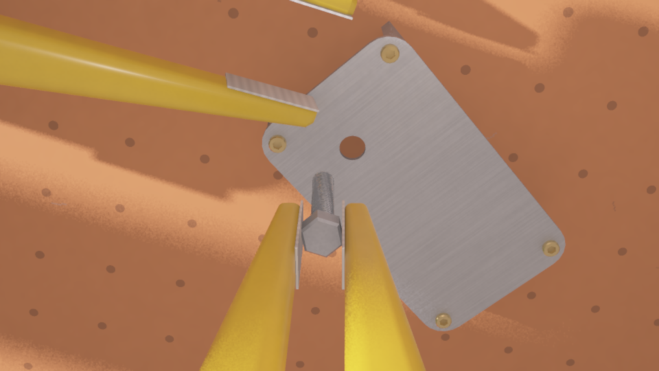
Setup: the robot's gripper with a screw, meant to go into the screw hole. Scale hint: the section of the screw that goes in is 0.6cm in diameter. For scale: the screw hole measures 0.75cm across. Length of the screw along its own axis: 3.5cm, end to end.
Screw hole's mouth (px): (352, 148)
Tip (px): (323, 180)
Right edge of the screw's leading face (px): (333, 180)
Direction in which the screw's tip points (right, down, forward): [0.00, -0.39, 0.92]
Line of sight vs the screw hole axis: 22 deg
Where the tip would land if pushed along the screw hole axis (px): (323, 164)
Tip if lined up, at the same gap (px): (353, 163)
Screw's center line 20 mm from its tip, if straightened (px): (323, 213)
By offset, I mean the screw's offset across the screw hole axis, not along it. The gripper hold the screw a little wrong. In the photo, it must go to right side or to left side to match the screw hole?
Right side
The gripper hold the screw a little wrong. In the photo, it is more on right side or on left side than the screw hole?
Left side
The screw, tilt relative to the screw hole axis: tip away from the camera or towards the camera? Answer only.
Away
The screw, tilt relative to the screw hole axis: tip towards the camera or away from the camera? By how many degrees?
2 deg away
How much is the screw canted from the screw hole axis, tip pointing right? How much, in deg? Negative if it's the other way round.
0
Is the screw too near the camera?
No
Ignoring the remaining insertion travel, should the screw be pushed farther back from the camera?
No.
